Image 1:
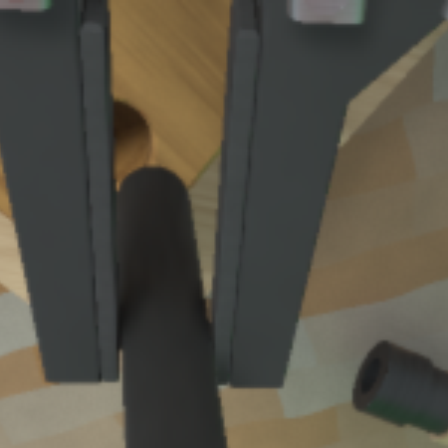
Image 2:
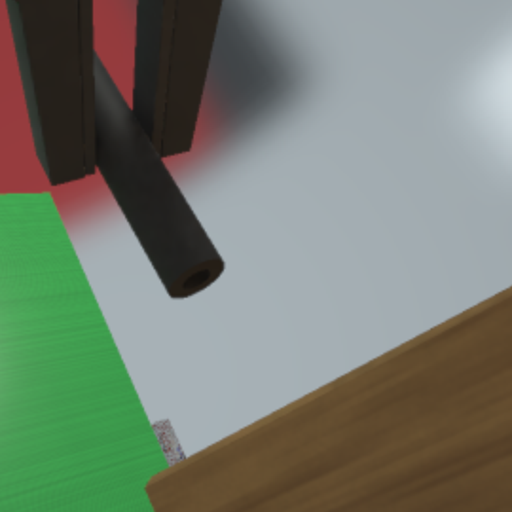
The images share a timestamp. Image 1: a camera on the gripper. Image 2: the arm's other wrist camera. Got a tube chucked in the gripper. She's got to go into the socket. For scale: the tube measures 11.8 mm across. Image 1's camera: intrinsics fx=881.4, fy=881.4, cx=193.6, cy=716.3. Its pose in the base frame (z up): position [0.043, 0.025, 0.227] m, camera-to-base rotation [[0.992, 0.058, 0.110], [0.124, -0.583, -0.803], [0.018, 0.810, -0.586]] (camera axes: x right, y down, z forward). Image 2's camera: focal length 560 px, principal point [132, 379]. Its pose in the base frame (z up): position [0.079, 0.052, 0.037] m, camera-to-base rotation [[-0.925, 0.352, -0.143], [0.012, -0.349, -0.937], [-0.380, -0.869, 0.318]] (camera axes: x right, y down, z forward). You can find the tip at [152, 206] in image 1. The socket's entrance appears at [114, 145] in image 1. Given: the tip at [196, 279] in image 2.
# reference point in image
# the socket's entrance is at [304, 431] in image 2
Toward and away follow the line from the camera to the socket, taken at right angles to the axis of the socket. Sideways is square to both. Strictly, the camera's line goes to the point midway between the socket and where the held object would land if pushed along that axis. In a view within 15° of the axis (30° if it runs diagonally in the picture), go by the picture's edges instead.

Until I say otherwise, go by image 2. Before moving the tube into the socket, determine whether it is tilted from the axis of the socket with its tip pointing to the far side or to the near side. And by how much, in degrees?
Far side, 1°
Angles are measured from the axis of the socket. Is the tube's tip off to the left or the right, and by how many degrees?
The right, 3°
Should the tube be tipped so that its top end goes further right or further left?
right
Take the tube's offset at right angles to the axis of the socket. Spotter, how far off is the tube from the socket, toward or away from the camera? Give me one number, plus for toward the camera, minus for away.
+7.1 mm
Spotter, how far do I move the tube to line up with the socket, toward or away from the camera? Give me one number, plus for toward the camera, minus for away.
-7.1 mm
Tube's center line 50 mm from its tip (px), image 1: [171, 399]
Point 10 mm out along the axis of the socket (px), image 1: [112, 170]
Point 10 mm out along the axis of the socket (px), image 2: [278, 382]
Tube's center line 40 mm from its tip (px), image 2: [107, 126]
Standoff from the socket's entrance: 32.9 mm
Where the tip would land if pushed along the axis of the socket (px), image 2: [278, 438]
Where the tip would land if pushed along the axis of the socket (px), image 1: [154, 119]
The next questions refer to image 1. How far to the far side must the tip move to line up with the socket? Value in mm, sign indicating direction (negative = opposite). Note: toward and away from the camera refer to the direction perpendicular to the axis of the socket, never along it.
4.9
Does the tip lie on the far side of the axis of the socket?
No
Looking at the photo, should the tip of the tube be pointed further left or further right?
It should be pointed further right.
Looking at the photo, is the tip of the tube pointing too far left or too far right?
It's pointing too far left.
